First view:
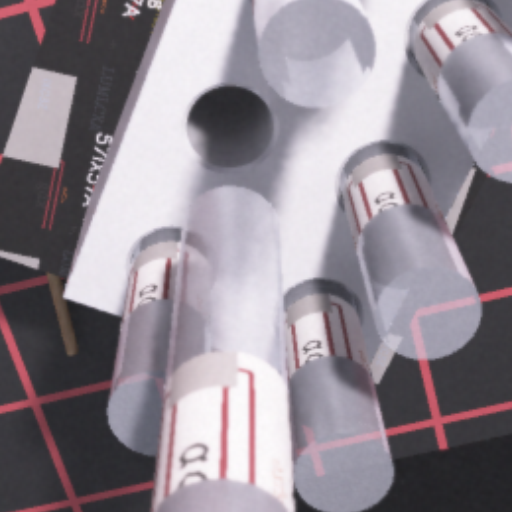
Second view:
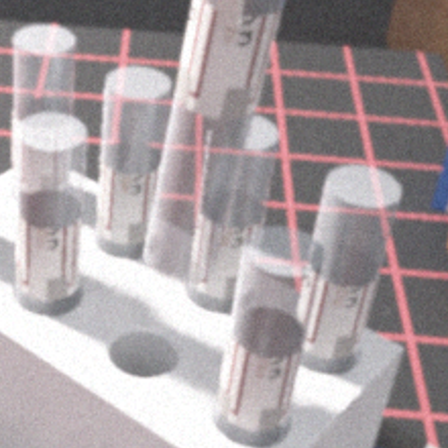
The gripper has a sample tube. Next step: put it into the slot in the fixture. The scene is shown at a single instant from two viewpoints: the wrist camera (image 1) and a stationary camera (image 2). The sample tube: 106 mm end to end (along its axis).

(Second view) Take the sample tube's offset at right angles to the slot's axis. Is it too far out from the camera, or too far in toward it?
Too far in toward the camera, 1.6 mm.

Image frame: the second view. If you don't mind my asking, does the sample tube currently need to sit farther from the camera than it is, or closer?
farther

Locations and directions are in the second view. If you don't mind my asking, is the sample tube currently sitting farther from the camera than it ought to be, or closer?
closer

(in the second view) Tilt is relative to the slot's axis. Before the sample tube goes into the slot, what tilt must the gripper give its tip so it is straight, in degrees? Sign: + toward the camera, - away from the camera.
+2°

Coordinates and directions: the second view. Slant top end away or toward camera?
away

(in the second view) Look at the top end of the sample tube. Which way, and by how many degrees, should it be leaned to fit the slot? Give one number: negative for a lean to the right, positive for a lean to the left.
+4°

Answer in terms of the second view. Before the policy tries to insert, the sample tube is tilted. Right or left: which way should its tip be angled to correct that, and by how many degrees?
Right, 4 degrees

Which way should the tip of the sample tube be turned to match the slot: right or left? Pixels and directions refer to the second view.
Right

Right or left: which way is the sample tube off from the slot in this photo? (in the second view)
It's off to the right.

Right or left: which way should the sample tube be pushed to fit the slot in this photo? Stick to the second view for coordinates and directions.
It should be pushed to the left.
